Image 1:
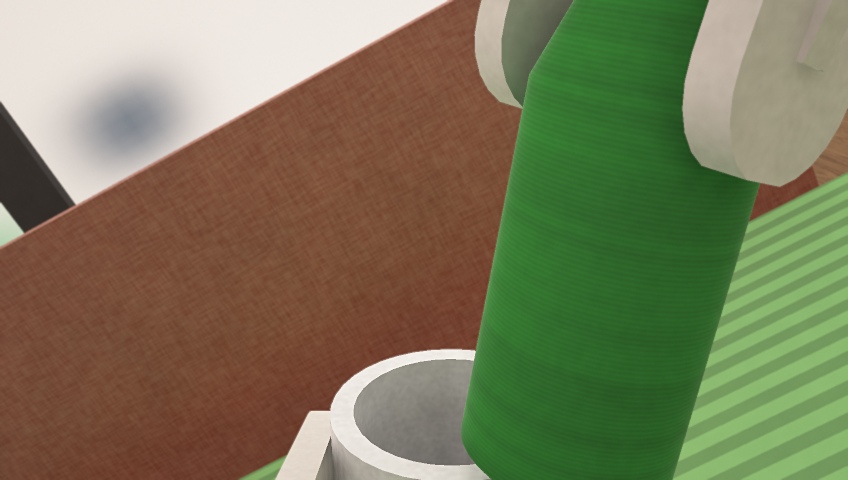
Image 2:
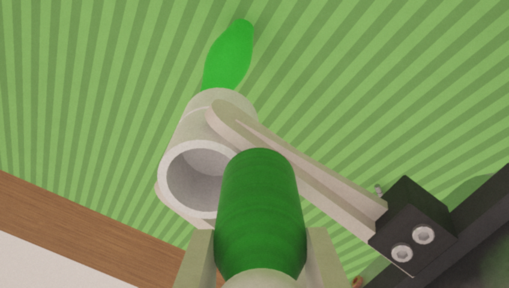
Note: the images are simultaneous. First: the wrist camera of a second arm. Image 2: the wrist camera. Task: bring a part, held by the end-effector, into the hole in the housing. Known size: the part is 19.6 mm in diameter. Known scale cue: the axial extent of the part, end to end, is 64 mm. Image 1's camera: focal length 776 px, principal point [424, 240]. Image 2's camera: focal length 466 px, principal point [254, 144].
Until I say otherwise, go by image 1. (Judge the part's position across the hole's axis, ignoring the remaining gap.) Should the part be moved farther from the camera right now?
Yes

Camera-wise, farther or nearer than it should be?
Nearer

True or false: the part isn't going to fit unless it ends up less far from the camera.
False

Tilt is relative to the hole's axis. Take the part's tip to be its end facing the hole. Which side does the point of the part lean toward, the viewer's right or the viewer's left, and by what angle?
The viewer's left, 10°

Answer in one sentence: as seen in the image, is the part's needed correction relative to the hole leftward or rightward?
Its needed correction is leftward.

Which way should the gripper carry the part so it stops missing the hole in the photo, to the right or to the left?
It should carry it to the left.

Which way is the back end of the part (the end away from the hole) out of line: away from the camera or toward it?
Away from the camera
